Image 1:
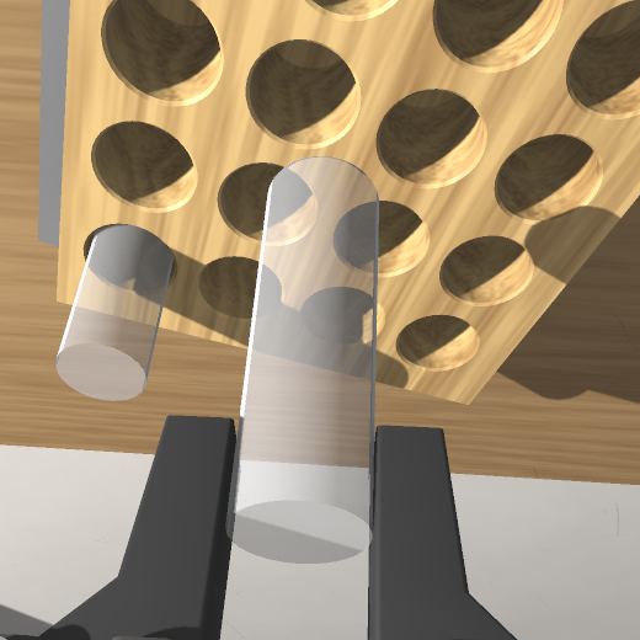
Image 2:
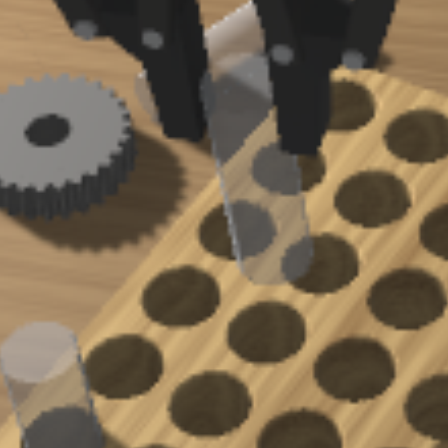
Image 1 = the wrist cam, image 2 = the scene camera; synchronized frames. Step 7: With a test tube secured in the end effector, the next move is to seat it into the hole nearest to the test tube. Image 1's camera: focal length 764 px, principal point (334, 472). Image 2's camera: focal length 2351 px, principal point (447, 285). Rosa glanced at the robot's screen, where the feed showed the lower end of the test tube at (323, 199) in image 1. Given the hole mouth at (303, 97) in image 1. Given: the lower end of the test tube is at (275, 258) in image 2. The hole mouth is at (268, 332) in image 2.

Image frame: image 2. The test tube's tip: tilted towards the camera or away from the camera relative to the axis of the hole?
Away

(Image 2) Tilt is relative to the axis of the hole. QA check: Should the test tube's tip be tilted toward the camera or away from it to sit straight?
The tip should be tilted 2° toward the camera.

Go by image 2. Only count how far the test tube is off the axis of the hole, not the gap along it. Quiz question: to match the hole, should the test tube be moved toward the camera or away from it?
Away from it

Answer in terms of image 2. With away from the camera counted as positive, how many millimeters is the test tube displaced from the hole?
-2.0 mm

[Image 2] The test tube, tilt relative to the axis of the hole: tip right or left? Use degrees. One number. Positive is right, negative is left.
1

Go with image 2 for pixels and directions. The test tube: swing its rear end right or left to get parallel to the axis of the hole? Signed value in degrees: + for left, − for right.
-1
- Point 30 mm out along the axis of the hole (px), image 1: (292, 206)
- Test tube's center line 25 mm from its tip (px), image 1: (314, 318)
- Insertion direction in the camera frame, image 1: [0.04, -0.84, 0.54]
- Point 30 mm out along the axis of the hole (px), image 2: (254, 250)
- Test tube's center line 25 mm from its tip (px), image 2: (261, 189)
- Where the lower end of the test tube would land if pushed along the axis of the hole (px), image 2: (287, 335)
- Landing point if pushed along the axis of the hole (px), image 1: (330, 99)

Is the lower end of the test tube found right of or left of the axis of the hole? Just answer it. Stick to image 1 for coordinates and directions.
Right

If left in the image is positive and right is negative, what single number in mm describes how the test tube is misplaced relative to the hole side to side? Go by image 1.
-4.9 mm
